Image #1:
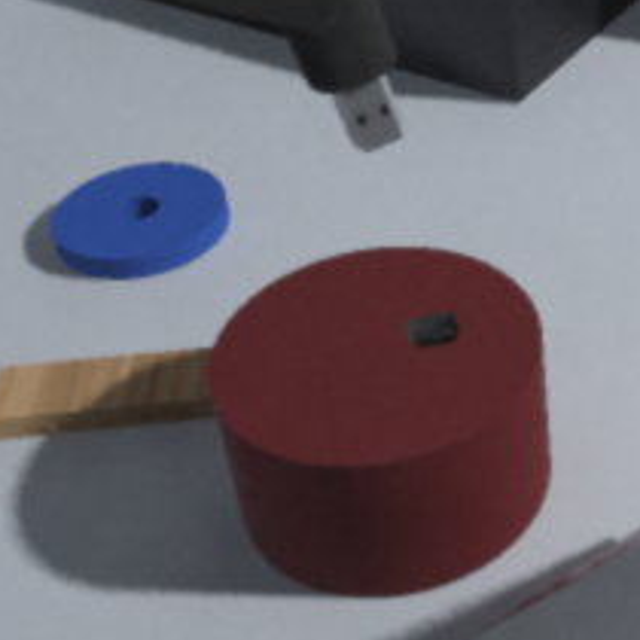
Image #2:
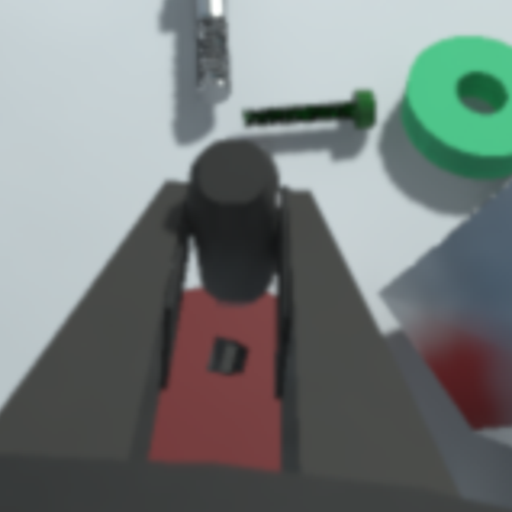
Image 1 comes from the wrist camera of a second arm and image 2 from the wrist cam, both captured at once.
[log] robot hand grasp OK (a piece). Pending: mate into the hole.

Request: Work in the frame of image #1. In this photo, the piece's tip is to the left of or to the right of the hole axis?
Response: Left

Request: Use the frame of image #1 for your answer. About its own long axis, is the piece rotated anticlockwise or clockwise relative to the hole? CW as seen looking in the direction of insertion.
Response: Anticlockwise

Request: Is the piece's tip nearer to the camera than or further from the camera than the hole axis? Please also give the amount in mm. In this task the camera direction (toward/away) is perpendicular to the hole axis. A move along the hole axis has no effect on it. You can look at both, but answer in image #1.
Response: Nearer, 1.8 mm
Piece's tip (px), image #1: (379, 135)
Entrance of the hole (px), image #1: (433, 330)
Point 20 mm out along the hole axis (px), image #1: (421, 234)
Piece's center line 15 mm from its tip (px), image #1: (344, 50)
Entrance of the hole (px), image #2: (228, 357)
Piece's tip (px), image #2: (238, 286)
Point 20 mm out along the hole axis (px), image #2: (231, 315)
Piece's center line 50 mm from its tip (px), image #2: (232, 174)
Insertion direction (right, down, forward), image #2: [0.04, 0.66, 0.75]
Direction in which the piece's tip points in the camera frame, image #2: [0.10, 0.50, 0.86]
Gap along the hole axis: 40.4 mm
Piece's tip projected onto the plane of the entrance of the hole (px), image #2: (230, 376)
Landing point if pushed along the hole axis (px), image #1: (409, 340)

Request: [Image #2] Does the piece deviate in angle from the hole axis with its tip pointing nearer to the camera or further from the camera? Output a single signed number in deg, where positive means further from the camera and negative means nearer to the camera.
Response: 11
